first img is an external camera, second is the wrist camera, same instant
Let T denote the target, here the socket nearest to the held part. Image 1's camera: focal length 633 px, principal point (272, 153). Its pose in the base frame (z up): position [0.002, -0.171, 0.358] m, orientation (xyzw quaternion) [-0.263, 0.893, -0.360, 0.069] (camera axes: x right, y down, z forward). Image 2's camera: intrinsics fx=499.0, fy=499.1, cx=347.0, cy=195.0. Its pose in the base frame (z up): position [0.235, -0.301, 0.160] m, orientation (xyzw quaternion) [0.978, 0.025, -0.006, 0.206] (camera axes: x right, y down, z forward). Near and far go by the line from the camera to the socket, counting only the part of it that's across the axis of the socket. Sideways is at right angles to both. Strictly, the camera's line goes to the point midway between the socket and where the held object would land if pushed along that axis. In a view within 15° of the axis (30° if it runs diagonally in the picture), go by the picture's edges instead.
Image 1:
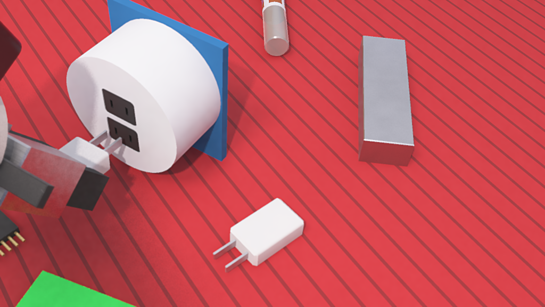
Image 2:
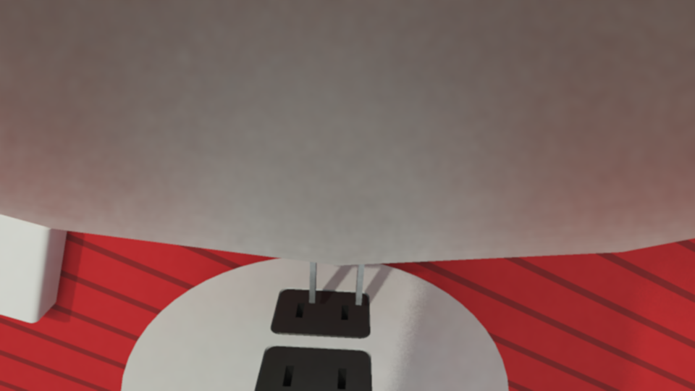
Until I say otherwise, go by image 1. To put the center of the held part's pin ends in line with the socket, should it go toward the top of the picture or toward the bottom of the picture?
Down

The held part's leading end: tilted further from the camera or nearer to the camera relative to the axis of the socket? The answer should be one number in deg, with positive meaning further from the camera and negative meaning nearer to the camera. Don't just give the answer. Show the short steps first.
Leading end at (114, 137)
30 mm back along its center line: (82, 161)
If it were straight, that would be at (83, 164)
The difference has a component of 1.4 px nearer to the camera
At about 0.67 px/mm, that's 1.4 / 0.67 = 2.1 mm
Its tail end leans asin(2.1 / 30) = 4° that way, so its leading end points further from the camera
=> 4

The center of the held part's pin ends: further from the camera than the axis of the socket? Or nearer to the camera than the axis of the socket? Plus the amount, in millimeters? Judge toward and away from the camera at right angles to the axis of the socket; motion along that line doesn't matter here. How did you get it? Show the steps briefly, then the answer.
Image 1: leading end at (114, 137), socket at (123, 134)
Image 2: leading end at (335, 297), socket at (322, 311)
Let g be the gap along the axis, d the offset away from image 1's camera, and s the offset downward in image 1
s ≈ -3.0 mm
In image 1 it looks 5.4 mm out along the axis: 0.87 g + 0.49 d = 5.4
In image 2 it looks 3.5 mm across the axis (right is positive): 0.63 d - 0.78 s = 3.5
Solving: g = 5.2 mm, d = 1.8 mm
=> Further, 1.8 mm
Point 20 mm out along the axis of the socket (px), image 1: (103, 152)
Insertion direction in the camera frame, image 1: [0.52, -0.60, 0.61]
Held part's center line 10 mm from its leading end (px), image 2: (336, 268)
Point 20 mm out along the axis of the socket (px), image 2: (324, 249)
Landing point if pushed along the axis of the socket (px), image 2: (334, 312)
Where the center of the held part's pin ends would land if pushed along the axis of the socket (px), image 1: (119, 132)

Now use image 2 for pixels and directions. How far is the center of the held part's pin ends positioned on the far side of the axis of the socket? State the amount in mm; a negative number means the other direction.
-0.4

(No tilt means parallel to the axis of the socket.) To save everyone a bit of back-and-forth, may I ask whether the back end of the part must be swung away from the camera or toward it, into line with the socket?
Away

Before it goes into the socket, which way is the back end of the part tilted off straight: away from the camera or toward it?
The back end is tilted 5° toward the camera.
